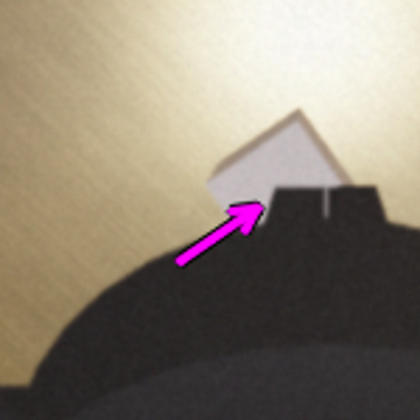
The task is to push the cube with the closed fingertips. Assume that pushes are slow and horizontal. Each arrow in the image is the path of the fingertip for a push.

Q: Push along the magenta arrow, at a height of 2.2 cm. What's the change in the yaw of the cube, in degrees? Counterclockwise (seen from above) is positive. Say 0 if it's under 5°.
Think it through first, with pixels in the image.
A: The push goes from (180, 261) to (257, 208).
In the image, it goes mostly right.
The center of mass is at (285, 185). Projected to the push's height, it's at (284, 190).
The push's line passes through the center of mass.
Pushing right, through the center of mass, slides it with almost no turn.
Answer: 0
